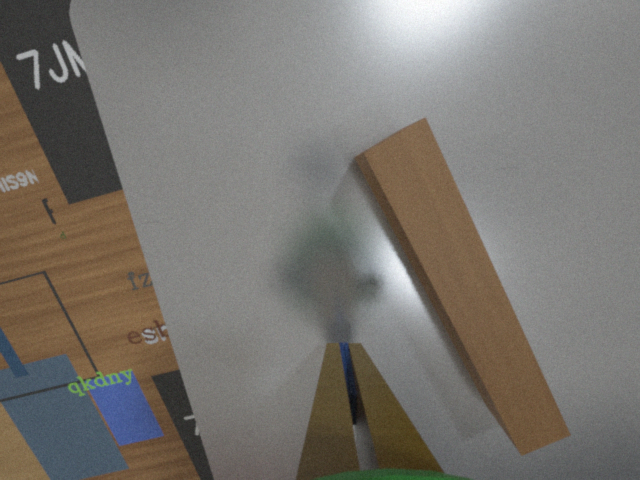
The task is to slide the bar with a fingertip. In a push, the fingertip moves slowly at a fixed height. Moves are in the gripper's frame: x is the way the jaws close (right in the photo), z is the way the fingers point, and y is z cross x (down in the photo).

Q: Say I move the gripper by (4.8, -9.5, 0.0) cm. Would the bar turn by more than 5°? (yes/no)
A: yes

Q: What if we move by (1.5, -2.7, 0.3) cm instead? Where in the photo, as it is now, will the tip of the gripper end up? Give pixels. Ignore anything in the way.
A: (376, 295)
